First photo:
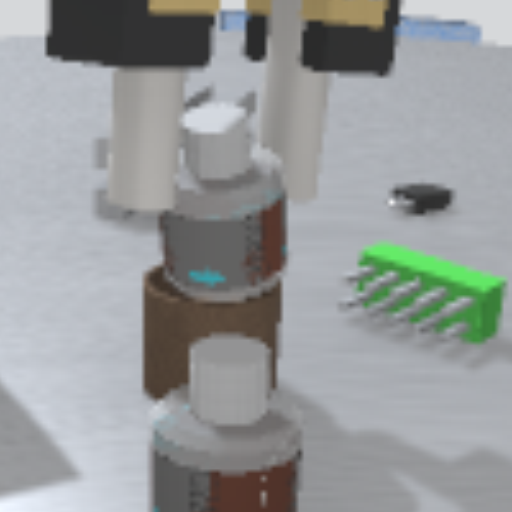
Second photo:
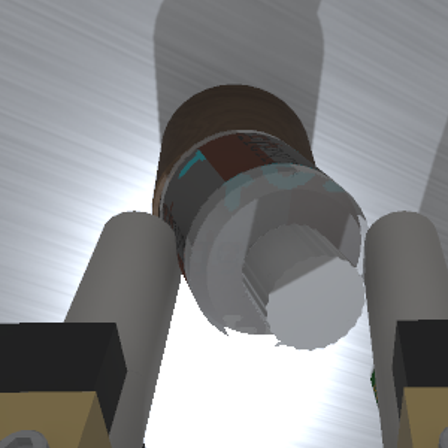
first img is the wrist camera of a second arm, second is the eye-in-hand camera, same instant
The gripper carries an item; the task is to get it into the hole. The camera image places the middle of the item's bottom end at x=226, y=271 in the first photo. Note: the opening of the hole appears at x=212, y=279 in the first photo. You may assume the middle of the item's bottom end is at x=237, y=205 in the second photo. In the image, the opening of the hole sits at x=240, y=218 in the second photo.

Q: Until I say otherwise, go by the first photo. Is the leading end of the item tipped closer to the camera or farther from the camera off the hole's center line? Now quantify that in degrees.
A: farther, 15 degrees
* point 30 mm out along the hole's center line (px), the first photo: x=217, y=161
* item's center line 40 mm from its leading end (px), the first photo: x=214, y=124
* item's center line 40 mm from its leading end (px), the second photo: x=312, y=298
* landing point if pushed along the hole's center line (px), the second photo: x=237, y=196
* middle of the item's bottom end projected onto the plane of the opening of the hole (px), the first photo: x=226, y=284
